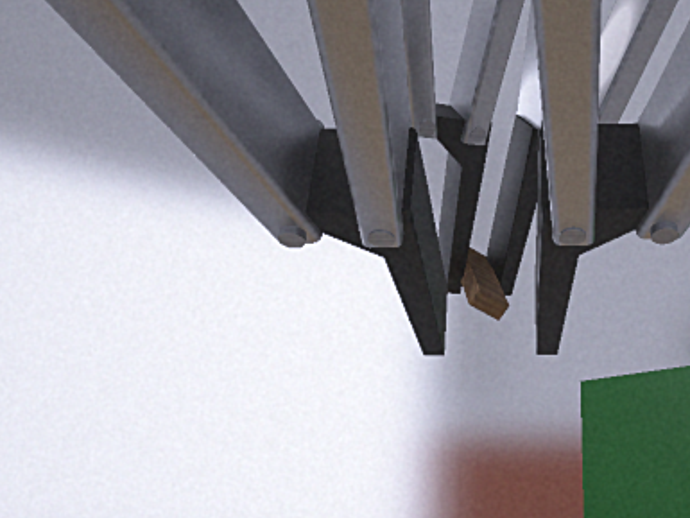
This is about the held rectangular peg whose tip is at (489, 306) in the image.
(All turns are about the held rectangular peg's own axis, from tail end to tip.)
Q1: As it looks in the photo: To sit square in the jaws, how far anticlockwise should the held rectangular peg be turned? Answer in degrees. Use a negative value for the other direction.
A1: 24.1
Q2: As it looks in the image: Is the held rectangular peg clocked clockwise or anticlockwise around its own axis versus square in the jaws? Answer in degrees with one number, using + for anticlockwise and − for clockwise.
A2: -24.1
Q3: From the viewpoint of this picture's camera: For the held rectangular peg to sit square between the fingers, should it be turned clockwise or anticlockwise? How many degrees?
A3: 24.1 deg anticlockwise
